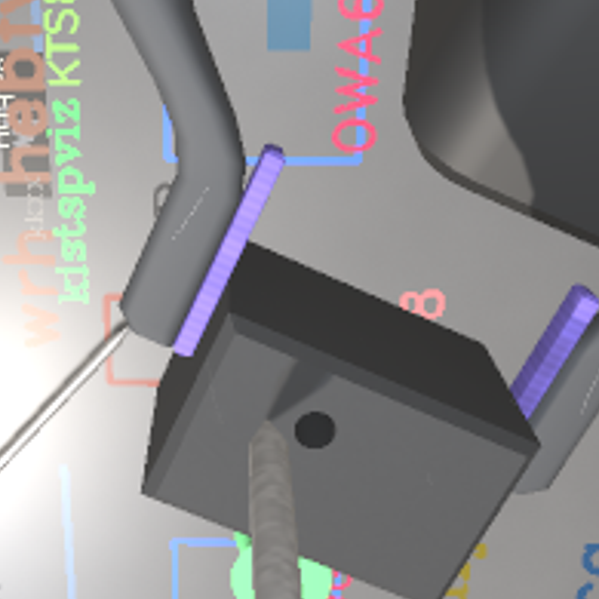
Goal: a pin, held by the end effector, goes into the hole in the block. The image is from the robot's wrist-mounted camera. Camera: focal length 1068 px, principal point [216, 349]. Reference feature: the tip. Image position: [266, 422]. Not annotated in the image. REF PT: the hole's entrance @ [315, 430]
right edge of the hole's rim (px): [336, 428]
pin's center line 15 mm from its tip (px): [271, 499]
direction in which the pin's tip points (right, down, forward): [0.02, -0.38, 0.92]
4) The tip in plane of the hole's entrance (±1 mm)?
yes
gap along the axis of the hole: 0.2 mm
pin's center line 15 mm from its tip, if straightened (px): [271, 499]
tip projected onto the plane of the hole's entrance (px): [266, 421]
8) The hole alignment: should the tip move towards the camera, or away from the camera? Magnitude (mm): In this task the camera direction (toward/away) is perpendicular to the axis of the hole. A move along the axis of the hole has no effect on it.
1.6 mm away
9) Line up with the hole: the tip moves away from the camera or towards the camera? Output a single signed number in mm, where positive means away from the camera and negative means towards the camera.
+1.6
